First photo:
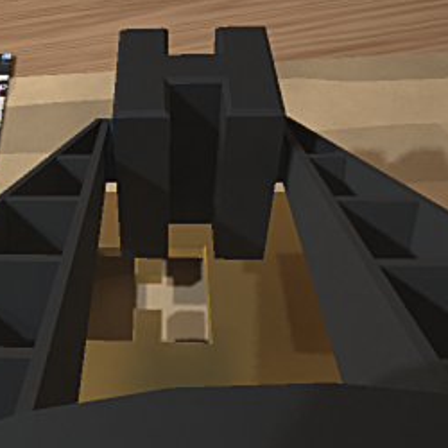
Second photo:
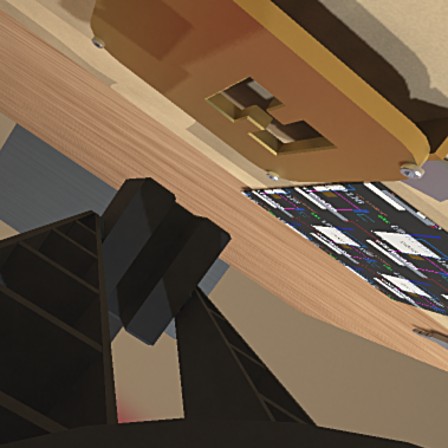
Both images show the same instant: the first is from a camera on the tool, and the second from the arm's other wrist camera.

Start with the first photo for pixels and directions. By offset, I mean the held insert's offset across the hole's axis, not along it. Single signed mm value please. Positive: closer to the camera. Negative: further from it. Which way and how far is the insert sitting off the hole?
6

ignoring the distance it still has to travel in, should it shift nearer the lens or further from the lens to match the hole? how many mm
further from the lens, 6 mm

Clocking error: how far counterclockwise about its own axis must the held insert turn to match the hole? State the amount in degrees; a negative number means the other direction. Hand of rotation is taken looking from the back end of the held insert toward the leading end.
0

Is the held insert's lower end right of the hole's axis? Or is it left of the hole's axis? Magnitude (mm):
Right, 10 mm

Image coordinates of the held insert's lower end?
(188, 211)

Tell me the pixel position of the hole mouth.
(148, 290)

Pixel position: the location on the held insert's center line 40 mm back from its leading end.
(194, 69)

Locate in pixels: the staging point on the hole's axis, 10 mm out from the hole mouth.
(147, 267)

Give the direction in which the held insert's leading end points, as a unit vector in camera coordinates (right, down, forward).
[0.07, 0.74, 0.67]

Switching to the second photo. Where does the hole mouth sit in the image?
(264, 121)

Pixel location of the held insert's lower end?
(175, 203)

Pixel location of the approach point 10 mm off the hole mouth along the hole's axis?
(245, 148)

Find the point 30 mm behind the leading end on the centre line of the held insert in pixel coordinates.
(122, 280)

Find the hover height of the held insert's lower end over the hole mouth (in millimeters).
38 mm

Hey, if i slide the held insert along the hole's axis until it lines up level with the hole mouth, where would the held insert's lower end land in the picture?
(248, 99)

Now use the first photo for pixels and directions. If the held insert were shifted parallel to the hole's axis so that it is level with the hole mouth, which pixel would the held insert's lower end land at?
(184, 307)

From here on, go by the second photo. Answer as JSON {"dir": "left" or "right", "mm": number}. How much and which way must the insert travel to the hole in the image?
{"dir": "right", "mm": 8}

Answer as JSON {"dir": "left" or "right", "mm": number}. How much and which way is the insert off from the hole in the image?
{"dir": "left", "mm": 8}
